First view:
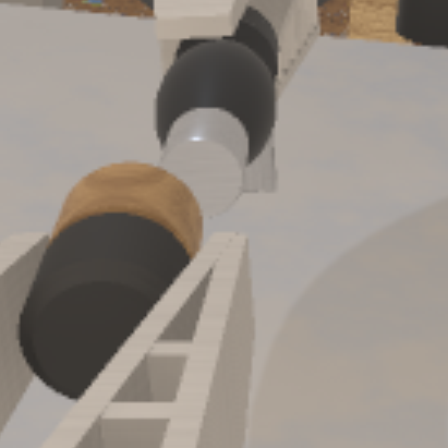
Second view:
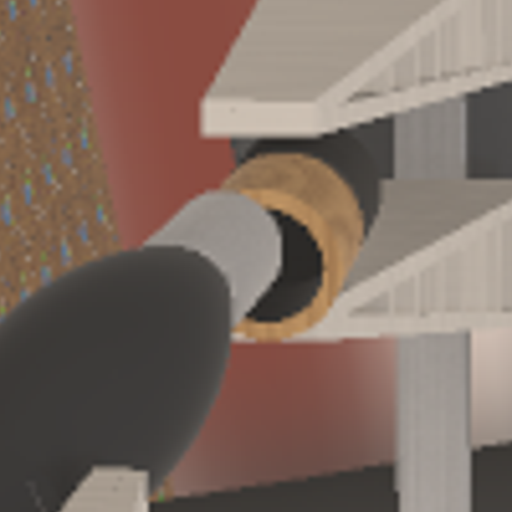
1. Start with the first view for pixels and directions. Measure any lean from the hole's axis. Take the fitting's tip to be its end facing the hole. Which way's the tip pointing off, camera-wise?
Toward the camera.
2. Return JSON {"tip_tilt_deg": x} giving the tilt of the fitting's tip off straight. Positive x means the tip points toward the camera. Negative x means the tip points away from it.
{"tip_tilt_deg": 4}
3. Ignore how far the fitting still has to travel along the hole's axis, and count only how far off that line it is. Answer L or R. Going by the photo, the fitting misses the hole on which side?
R
